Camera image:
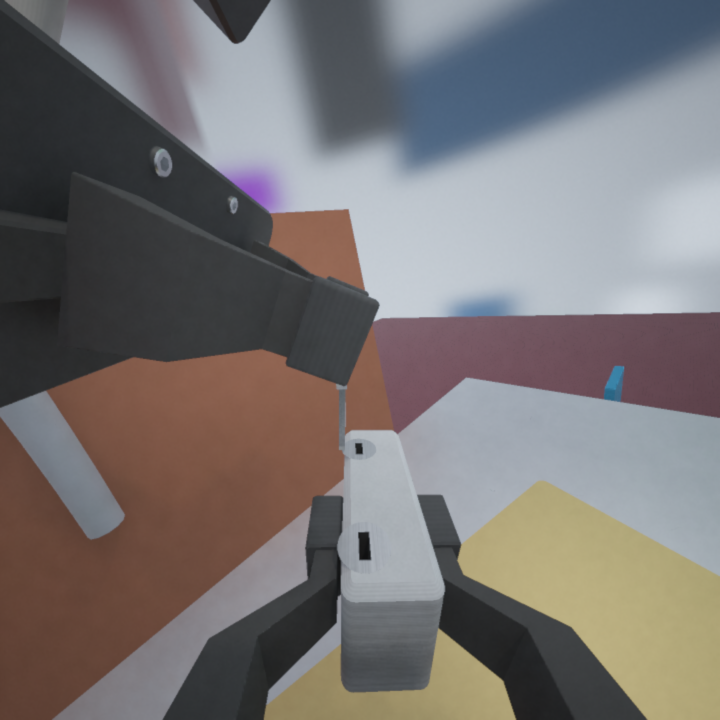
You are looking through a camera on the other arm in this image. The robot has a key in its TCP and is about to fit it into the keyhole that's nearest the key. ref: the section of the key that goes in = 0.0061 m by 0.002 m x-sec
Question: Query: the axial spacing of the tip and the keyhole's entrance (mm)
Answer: 0.1 mm
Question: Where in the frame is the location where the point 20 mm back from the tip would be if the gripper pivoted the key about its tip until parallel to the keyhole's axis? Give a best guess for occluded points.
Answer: [342, 396]
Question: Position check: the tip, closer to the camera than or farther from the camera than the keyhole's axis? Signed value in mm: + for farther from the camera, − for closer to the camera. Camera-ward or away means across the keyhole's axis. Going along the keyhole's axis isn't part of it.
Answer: -0.1
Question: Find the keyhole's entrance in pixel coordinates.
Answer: [359, 448]
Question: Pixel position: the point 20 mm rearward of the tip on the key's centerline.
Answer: [342, 396]
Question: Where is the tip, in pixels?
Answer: [342, 448]
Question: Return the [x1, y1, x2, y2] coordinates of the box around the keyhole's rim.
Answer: [355, 443, 363, 454]
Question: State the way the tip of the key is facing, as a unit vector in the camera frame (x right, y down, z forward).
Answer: [-0.02, 0.95, 0.30]
